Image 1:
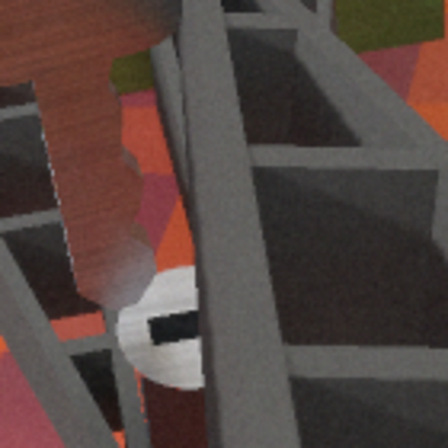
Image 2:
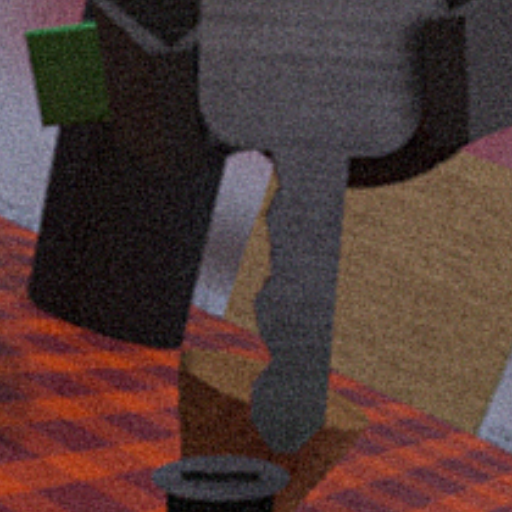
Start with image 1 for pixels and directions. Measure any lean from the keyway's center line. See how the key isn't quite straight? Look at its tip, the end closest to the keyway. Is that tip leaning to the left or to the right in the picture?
Right
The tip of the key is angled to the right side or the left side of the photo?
It is angled to the right side.
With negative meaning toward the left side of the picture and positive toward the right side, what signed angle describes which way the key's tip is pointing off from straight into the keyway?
+3°
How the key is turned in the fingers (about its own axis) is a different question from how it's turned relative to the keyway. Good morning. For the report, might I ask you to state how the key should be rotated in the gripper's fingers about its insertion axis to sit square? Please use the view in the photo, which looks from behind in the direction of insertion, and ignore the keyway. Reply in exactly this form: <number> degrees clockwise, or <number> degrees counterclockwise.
13 degrees clockwise
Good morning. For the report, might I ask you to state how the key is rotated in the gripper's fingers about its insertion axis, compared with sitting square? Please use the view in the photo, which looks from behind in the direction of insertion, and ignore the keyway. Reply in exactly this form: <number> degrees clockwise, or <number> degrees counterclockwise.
13 degrees counterclockwise
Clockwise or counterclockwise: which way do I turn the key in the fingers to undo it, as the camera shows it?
clockwise
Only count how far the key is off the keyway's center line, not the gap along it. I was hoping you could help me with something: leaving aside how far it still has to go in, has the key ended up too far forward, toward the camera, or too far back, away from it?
back
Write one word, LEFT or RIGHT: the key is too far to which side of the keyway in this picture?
LEFT
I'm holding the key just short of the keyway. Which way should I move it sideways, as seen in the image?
Right.
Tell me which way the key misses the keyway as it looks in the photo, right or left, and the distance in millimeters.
Left, 5.8 millimeters
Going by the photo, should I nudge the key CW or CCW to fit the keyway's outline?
Nudge it 5° CW.
